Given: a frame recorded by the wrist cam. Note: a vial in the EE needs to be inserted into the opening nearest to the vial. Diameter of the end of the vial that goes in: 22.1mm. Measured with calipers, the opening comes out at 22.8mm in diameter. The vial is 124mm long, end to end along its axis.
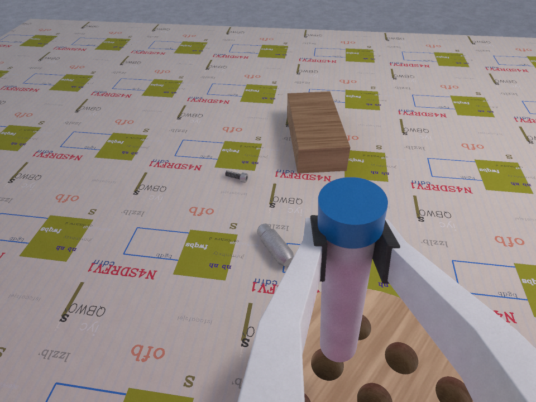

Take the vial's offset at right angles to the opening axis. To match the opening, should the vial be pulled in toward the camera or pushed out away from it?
Pushed out
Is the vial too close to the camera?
Yes.
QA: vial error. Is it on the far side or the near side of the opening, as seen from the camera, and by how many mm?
Near side, 3.8 mm
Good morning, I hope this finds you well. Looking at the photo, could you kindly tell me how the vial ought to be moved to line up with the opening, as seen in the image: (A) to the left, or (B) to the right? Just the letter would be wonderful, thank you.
A
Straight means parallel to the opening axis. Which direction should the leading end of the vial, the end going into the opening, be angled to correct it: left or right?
left
